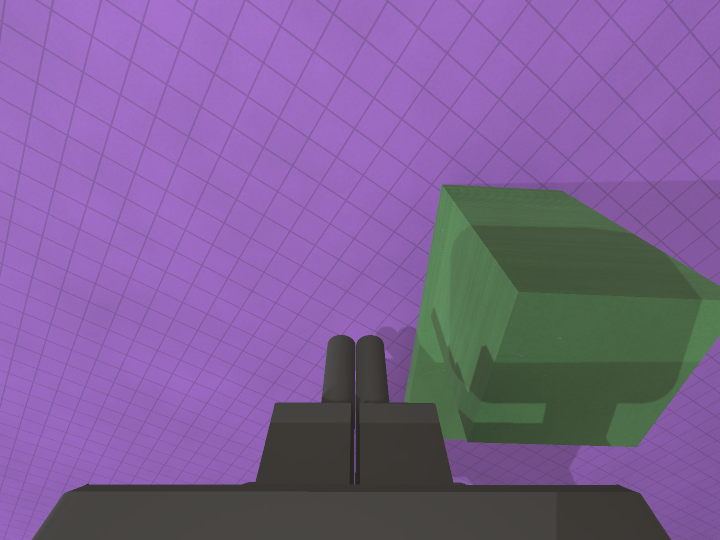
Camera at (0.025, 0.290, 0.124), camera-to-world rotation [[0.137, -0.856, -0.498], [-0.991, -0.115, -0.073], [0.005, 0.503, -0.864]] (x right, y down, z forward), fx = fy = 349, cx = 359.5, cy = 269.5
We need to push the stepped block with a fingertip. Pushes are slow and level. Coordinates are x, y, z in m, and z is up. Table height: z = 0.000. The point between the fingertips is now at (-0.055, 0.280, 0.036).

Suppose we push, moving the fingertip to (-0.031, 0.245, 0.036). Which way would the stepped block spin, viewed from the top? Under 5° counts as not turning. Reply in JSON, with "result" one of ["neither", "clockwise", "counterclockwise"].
{"result": "clockwise"}

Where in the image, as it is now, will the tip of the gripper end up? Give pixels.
(478, 299)

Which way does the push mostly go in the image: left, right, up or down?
right

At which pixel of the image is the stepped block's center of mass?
(504, 316)

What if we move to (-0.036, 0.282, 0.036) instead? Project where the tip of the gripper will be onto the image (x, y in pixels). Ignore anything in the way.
(354, 297)

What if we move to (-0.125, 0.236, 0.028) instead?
(430, 457)
